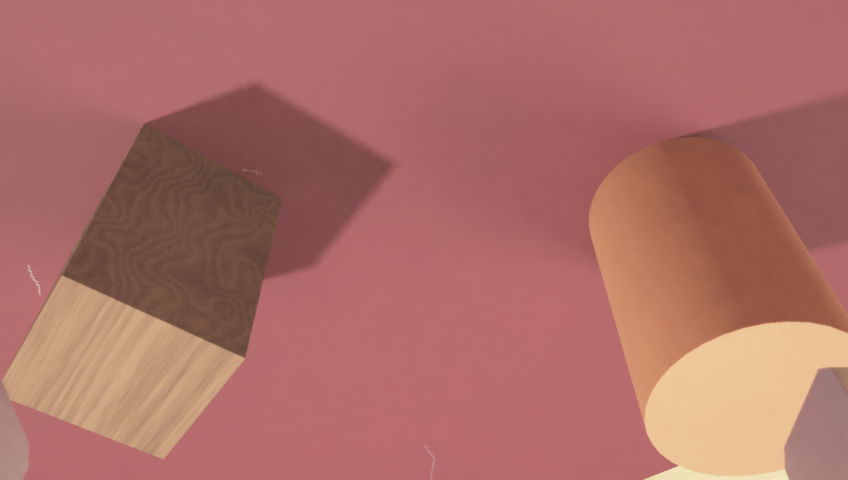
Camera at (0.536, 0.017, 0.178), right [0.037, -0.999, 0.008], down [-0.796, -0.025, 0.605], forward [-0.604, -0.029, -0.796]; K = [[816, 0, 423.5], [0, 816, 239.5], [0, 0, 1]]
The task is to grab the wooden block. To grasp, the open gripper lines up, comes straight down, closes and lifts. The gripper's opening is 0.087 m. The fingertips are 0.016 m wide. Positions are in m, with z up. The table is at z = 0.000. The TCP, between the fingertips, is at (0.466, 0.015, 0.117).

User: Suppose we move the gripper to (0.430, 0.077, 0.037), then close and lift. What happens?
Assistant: It slips out as the fingers close.

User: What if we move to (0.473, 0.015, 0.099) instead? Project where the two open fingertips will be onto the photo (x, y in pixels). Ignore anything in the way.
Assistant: (55, 256) and (763, 261)

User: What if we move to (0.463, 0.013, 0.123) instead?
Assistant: (24, 469) and (838, 472)

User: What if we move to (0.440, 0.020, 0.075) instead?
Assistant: (126, 321) and (636, 324)
